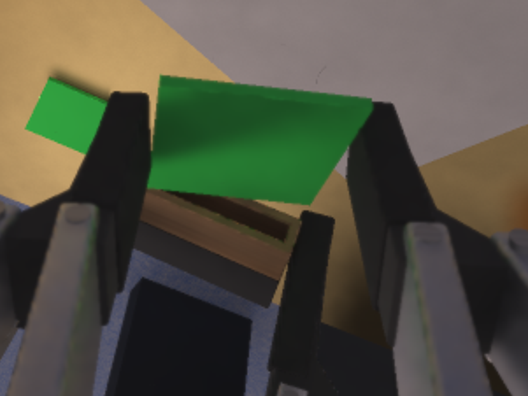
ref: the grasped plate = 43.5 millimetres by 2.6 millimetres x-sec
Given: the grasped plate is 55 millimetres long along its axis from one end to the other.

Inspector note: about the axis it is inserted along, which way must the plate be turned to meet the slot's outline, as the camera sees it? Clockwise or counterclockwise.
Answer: clockwise
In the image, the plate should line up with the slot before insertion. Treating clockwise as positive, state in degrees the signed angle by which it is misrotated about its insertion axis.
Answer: -19.2°
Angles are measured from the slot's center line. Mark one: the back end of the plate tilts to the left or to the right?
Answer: right
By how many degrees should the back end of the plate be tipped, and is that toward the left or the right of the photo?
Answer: 4.3°, toward the left.
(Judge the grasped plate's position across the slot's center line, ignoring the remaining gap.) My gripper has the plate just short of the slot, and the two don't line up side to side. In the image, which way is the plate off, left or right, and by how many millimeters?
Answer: Right, 5.5 mm
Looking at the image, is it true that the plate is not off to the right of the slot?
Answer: No
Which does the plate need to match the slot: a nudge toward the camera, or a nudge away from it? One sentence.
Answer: It needs a nudge toward the camera.
